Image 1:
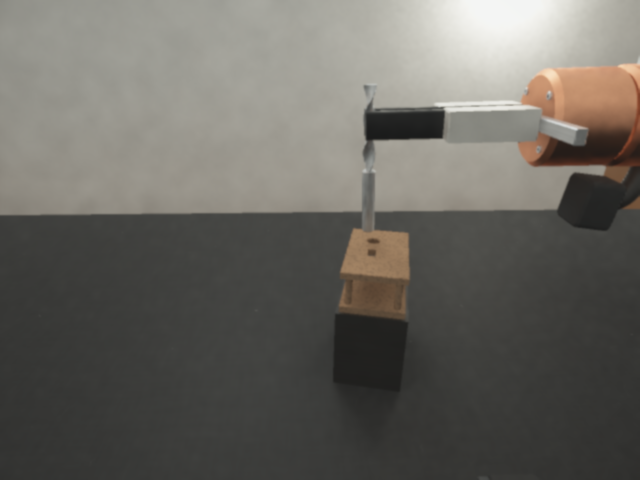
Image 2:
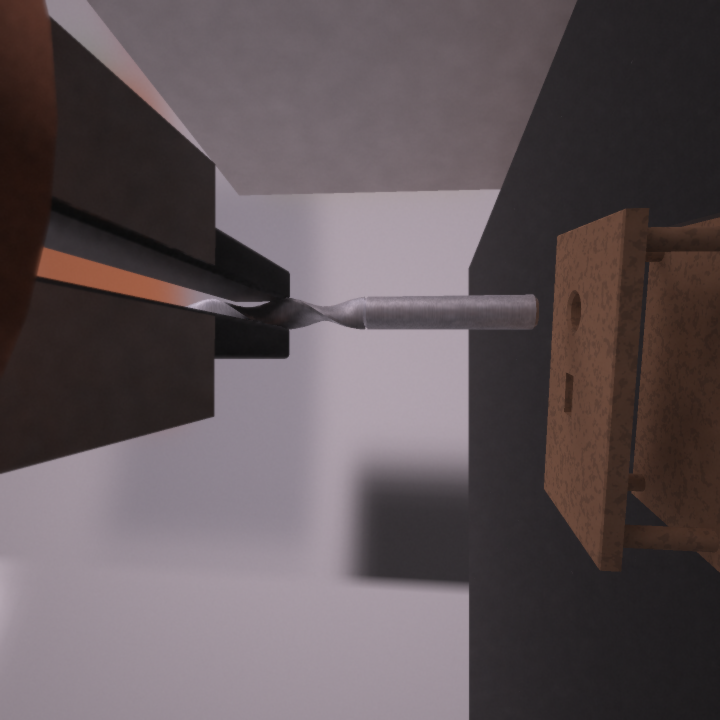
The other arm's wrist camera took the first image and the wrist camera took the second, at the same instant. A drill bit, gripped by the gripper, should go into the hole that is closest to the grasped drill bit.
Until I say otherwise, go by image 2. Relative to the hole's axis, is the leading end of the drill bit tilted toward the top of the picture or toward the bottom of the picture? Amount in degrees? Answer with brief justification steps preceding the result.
Leading end at (536, 312)
50 mm back along its center line: (352, 313)
If it were straight, that would be at (351, 311)
The difference has a component of 1.7 px toward the bottom of the picture
At about 3.57 px/mm, that's 1.7 / 3.57 = 0.5 mm
Its back end leans asin(0.5 / 50) = 1° that way, so its leading end points toward the top of the picture
Answer: 1 deg up

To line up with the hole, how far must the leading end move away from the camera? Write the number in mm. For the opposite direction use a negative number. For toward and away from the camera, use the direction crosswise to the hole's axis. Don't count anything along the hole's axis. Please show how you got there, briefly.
Image 2: leading end at (536, 312), hole at (573, 312)
Image 1: leading end at (367, 230), hole at (373, 240)
Let g be the gap along the axis, d the offset away from image 2's camera, and s the offset downward in image 2
s ≈ 0.0 mm
In image 2 it looks 9.1 mm out along the axis: 0.95 g + 0.31 d = 9.1
In image 1 it looks -4.9 mm across the axis (right is positive): -1.0 d = -4.9
Solving: g = 8.0 mm, d = 4.9 mm
Answer: -4.9

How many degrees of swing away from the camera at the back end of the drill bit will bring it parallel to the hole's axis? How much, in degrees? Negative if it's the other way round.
-3
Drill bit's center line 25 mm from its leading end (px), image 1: (368, 199)
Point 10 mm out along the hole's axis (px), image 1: (374, 228)
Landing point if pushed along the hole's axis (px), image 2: (567, 312)
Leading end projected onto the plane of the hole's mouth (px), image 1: (367, 240)
